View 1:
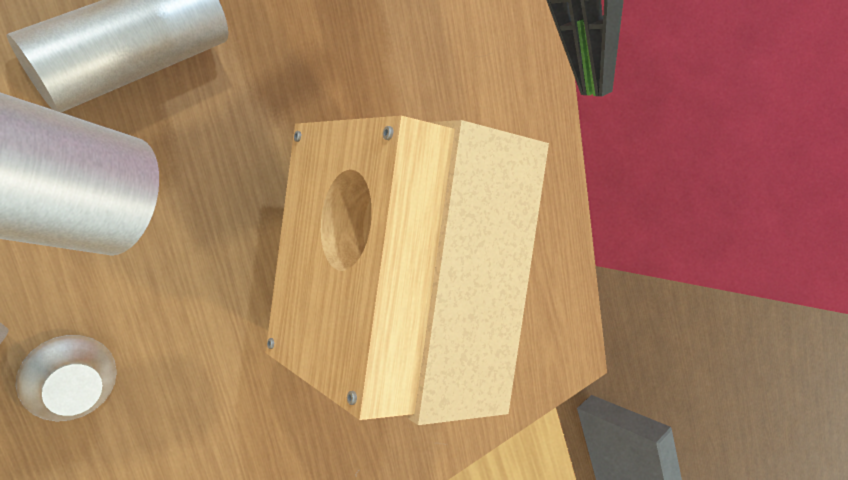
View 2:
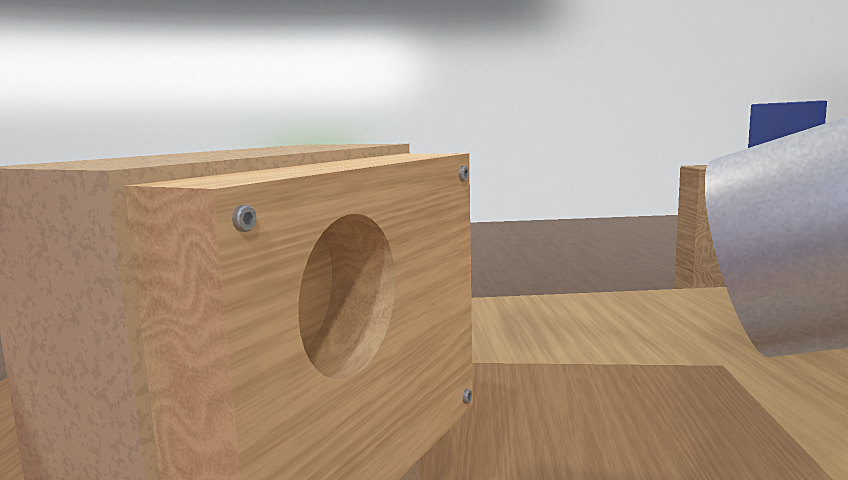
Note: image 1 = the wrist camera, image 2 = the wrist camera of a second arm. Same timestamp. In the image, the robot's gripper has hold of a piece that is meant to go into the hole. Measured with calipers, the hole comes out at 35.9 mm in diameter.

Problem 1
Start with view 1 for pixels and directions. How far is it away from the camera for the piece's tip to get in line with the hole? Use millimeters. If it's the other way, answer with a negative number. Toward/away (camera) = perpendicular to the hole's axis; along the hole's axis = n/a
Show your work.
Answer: View 1: tip at [121, 195], hole at [344, 220]
View 2: tip at [743, 255], hole at [352, 296]
Let g be the gap along the axis, d the offset away from view 1's camera, and s the offset downward in view 1
s ≈ 0.6 mm
In view 1 it looks 57.9 mm out along the axis: 0.87 g + 0.49 d = 57.9
In view 2 it looks -14.1 mm across the axis (down is positive): 0.93 d - 0.37 s = -14.1
Solving: g = 75.0 mm, d = -14.9 mm
Answer: 14.9
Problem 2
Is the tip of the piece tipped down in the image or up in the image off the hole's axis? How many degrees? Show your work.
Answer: Tip at [121, 195]
20 mm back along its center line: [39, 176]
If it were straight, that would be at [29, 185]
The difference has a component of 9.8 px up in the image
At about 4.24 px/mm, that's 9.8 / 4.24 = 2.3 mm
Its rear end leans asin(2.3 / 20) = 7° that way, so its tip points down in the image
Answer: 7° down
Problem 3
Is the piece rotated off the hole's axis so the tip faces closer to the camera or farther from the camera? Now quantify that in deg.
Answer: 20° farther
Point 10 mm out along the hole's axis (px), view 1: [319, 217]
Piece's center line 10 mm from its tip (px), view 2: [817, 239]
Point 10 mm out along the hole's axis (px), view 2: [391, 301]
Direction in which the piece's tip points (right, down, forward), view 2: [-0.75, 0.25, 0.62]
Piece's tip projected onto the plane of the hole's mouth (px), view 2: [348, 228]
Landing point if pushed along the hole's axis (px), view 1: [366, 224]
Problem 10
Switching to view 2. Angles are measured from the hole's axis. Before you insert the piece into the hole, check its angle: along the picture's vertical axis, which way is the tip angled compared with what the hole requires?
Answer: Down
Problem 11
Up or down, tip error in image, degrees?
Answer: Down 17°
